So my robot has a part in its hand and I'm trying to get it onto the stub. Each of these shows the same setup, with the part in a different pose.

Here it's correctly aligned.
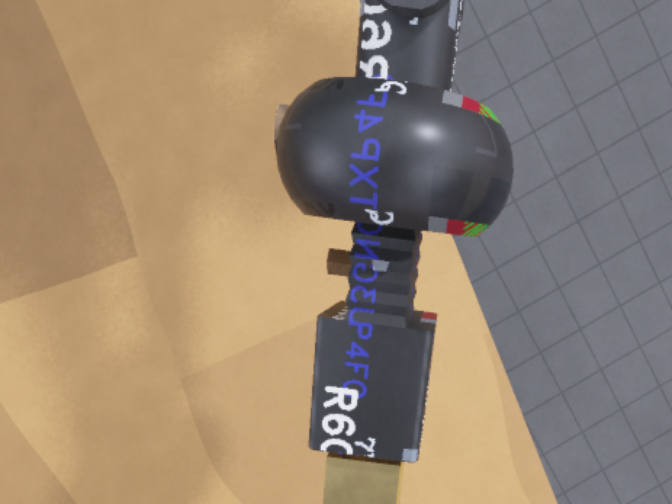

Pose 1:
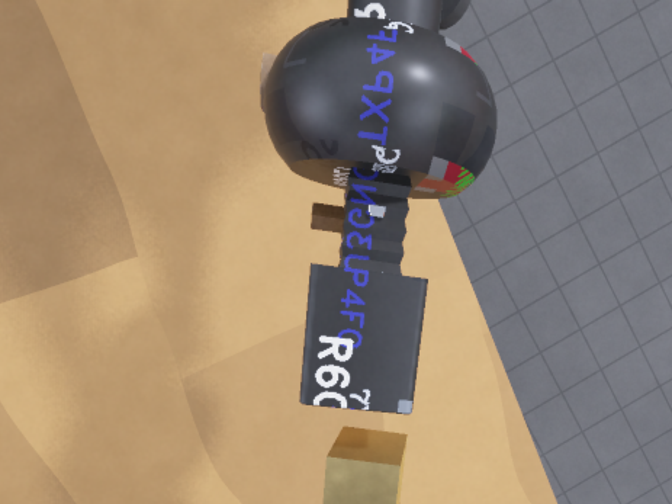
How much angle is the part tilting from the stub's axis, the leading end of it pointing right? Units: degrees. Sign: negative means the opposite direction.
-1

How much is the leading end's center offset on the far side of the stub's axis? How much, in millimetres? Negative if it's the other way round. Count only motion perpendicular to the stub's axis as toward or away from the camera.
+1

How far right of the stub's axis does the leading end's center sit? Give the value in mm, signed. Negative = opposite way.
-4

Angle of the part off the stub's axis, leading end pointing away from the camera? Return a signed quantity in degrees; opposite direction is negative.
-5
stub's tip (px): (369,444)
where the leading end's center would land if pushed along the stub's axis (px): (349,441)

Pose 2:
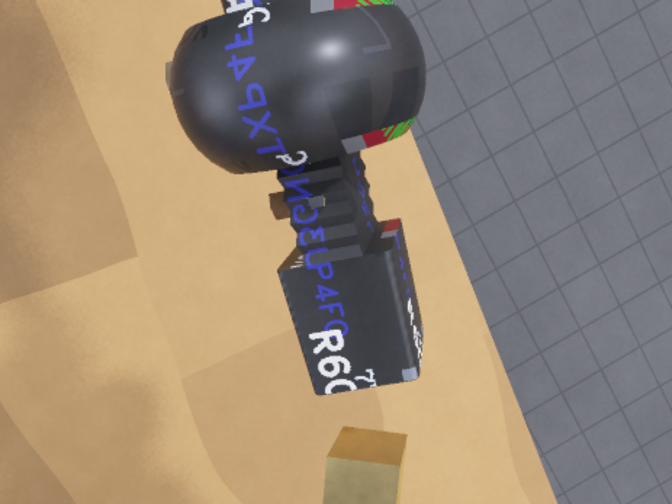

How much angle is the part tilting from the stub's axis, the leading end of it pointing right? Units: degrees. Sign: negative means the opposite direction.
+18

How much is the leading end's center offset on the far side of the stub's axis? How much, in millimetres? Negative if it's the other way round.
+7

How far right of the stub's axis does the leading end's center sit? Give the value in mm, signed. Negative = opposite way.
-1

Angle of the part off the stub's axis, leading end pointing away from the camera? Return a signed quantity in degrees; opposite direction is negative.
+11
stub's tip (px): (369,444)
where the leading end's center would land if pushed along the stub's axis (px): (366,433)

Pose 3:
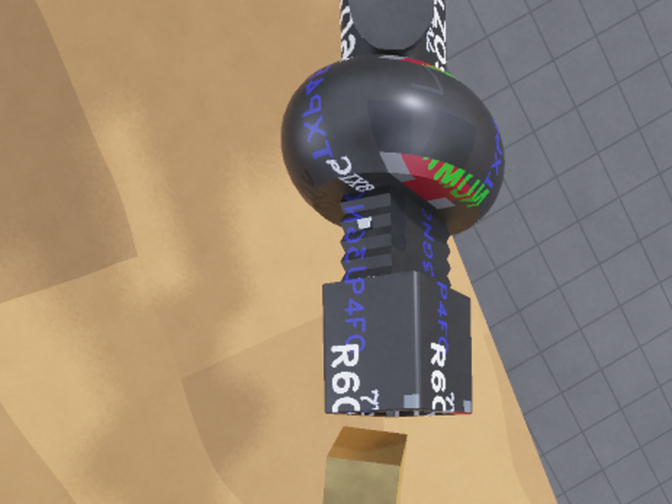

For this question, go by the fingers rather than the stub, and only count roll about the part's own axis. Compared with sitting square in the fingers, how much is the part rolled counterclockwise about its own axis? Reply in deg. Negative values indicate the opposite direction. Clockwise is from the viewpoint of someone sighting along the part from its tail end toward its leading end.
-22

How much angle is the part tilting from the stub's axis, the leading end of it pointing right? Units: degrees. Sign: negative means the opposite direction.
+7

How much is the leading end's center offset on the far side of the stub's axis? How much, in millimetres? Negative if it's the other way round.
0

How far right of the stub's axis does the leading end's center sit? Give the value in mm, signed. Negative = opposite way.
+6

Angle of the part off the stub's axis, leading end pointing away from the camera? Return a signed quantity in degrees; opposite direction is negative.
-19
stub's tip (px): (369,444)
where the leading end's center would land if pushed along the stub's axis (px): (398,448)

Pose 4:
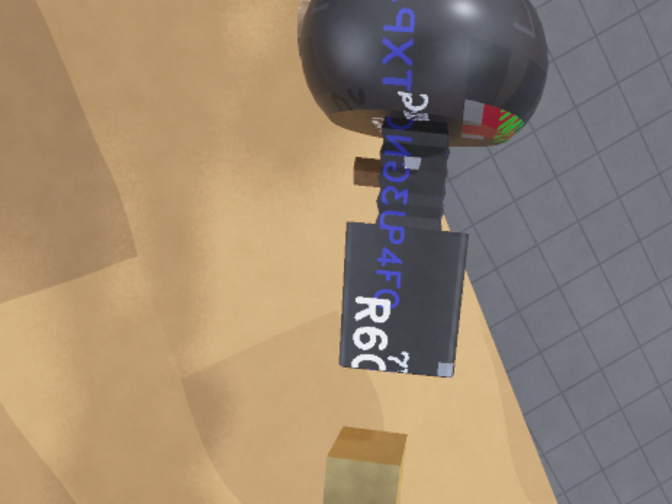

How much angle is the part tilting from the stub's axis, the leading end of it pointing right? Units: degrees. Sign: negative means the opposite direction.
+2

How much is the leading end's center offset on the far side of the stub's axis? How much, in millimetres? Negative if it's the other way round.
0

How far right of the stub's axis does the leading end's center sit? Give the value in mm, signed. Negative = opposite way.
+4

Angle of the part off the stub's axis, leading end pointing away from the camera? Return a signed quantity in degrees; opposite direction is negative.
0
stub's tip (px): (369,444)
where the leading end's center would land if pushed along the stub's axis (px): (391,447)

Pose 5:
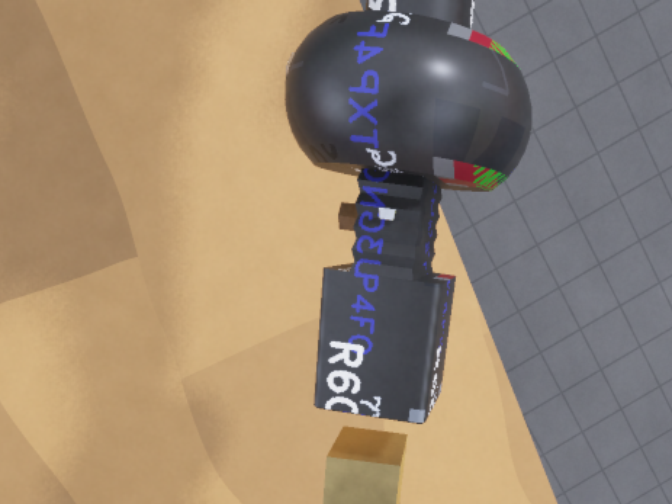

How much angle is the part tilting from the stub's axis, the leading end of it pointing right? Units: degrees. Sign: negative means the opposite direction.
0

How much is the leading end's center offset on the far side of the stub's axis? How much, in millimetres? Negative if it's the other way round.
-2

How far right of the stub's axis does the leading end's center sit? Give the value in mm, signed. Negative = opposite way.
+2

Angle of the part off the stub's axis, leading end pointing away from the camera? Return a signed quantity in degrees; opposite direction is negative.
0
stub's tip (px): (369,444)
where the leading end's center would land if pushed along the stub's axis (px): (377,448)

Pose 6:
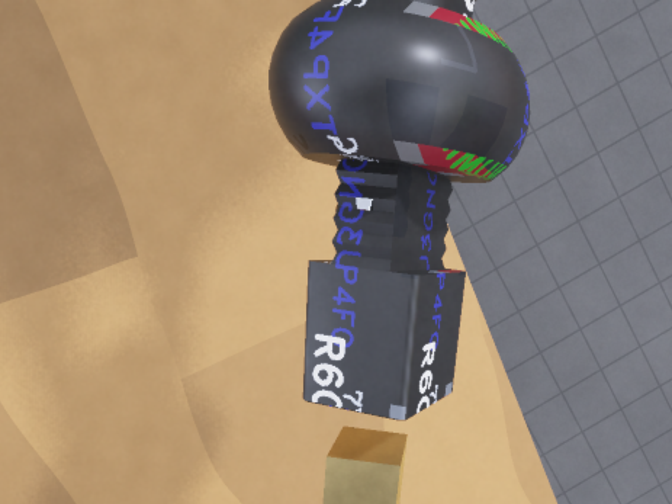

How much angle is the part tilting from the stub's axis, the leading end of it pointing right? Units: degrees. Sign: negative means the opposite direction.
+1

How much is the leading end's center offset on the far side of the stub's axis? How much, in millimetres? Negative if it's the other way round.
-4

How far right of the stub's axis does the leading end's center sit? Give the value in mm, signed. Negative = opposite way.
+1
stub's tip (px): (369,444)
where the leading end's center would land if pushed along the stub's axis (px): (376,451)

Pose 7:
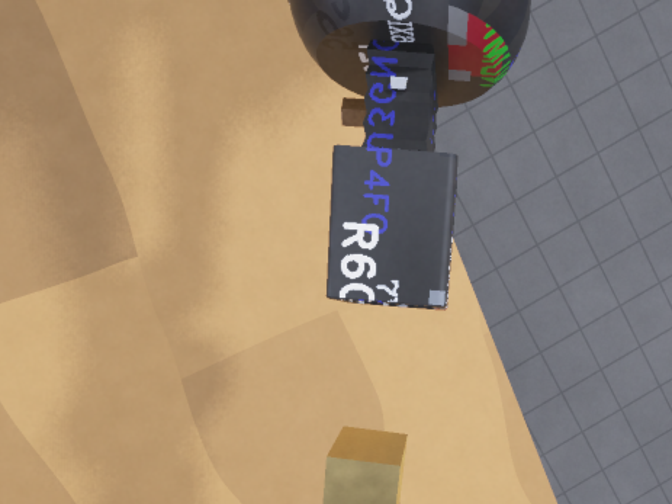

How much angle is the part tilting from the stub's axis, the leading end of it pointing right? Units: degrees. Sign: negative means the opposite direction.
+2

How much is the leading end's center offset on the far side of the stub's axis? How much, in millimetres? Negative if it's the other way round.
-1

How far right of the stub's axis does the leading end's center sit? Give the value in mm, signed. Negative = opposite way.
+2

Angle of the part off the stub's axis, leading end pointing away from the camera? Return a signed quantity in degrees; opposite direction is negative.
-8
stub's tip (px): (369,444)
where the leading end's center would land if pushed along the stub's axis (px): (377,447)
